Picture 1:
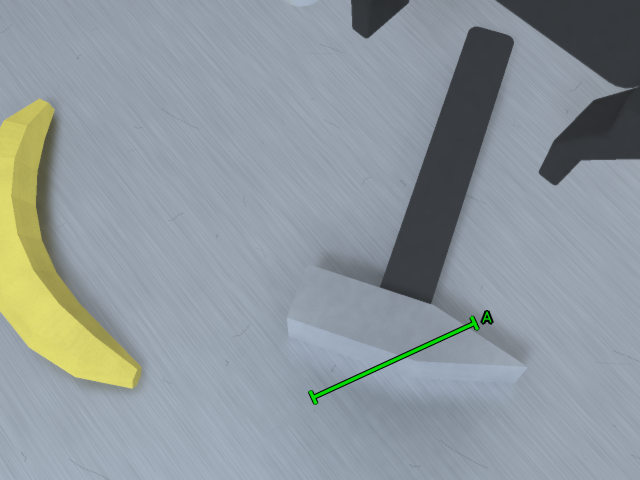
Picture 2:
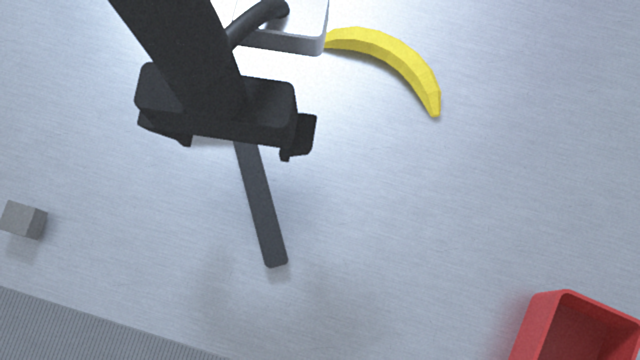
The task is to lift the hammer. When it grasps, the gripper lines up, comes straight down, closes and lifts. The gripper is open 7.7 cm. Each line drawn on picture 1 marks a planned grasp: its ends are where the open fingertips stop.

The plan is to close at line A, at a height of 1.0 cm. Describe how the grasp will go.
It's held firmly, and lifts cleanly.
